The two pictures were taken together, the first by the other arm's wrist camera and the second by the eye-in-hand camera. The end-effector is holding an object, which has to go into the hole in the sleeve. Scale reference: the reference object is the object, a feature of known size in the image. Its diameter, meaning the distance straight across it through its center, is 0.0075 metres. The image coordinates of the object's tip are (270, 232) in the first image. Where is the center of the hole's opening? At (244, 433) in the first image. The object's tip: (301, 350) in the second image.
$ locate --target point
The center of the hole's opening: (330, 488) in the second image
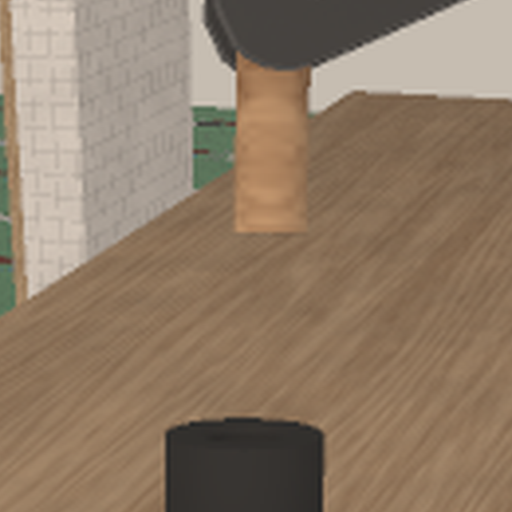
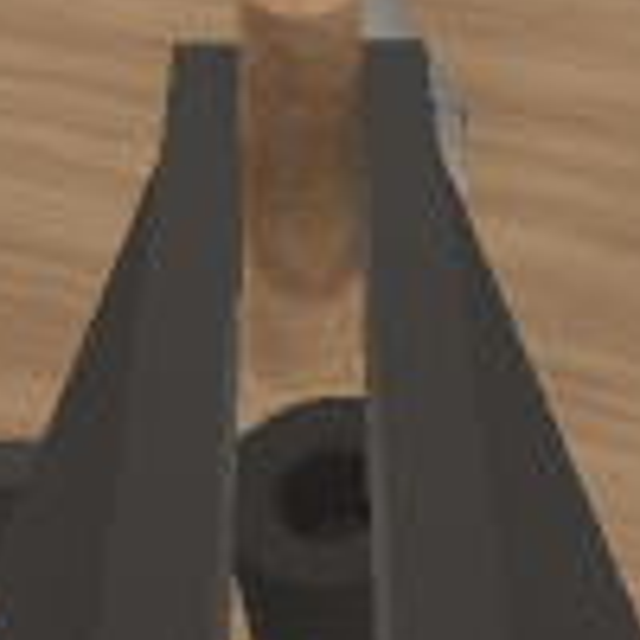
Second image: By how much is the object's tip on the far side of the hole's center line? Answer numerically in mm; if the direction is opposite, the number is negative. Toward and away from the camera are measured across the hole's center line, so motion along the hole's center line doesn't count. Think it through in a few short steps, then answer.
The second image: leading end at (301, 350), hole at (330, 488)
The first image: leading end at (270, 232), hole at (244, 433)
Let g be the gap along the axis, d the offset away from the second image's camera, and s the offset to the right in the second image
s ≈ -0.2 mm
In the second image it looks 9.7 mm out along the axis: 0.56 g + 0.83 d = 9.7
In the first image it looks 20.6 mm out along the axis: 0.98 g - 0.05 d + 0.19 s = 20.6
Solving: g = 20.9 mm, d = -2.4 mm
Answer: -2.4
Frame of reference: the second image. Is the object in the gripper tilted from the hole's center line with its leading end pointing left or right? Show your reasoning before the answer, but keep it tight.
Leading end at (301, 350)
30 mm back along its center line: (299, 72)
If it were straight, that would be at (246, 64)
The difference has a component of 50.2 px right
At about 16.05 px/mm, that's 50.2 / 16.05 = 3.1 mm
Its back end leans asin(3.1 / 30) = 6° that way, so its leading end points left
Answer: left
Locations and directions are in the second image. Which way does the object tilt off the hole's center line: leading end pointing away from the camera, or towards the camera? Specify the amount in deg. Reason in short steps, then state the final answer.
Leading end at (301, 350)
30 mm back along its center line: (299, 72)
If it were straight, that would be at (246, 64)
The difference has a component of 15.7 px towards the camera
At about 11.92 px/mm, that's 15.7 / 11.92 = 1.3 mm
Its back end leans asin(1.3 / 30) = 2° that way, so its leading end points away from the camera
Answer: away, 2°
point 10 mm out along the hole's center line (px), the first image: (245, 339)
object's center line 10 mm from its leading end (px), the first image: (272, 133)
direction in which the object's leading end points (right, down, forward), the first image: [-0.02, 0.99, 0.14]
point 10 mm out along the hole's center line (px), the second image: (315, 411)
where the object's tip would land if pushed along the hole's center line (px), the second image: (333, 518)
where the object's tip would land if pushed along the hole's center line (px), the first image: (268, 432)
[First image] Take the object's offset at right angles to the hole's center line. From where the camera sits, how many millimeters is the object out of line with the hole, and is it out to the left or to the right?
2.5 mm, to the right
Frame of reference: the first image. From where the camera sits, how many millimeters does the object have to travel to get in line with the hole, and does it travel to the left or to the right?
2.5 mm, to the left
